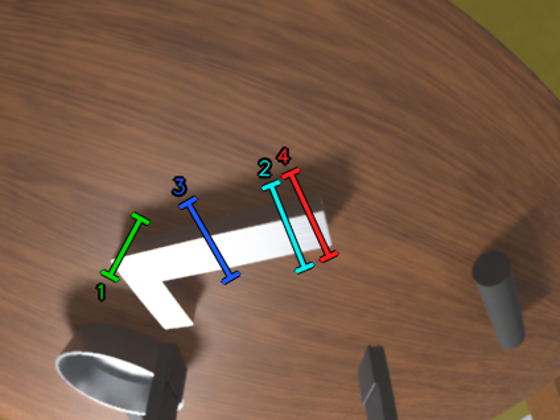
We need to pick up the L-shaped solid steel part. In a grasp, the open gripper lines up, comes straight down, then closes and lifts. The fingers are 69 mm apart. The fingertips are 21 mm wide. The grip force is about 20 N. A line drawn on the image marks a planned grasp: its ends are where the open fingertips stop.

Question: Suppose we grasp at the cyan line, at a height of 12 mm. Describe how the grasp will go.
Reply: It swings in the fingers, since they grip too far from its center of mass.
